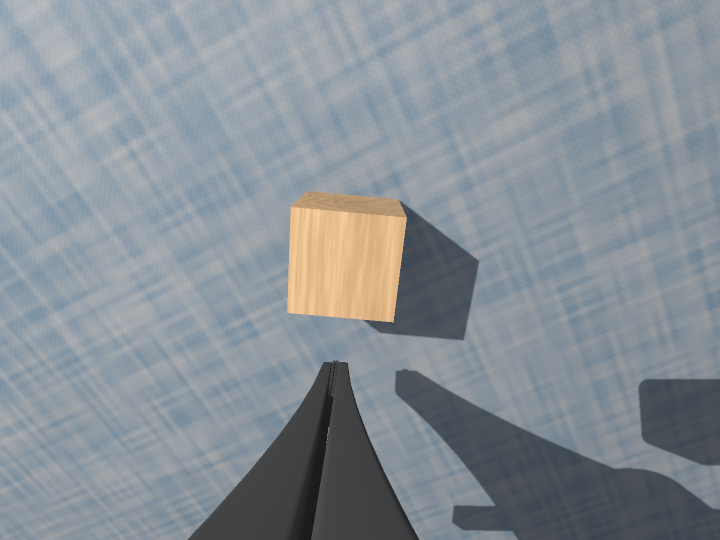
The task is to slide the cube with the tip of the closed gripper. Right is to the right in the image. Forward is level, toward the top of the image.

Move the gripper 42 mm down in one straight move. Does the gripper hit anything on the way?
Yes

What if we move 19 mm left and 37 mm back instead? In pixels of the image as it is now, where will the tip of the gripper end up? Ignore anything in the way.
(284, 466)

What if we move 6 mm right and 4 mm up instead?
(353, 384)
